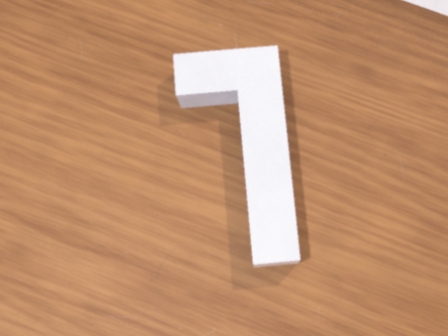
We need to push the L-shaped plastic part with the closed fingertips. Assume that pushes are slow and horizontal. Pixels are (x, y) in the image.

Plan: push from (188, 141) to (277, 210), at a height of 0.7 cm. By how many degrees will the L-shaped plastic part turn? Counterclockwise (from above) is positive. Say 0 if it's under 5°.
17
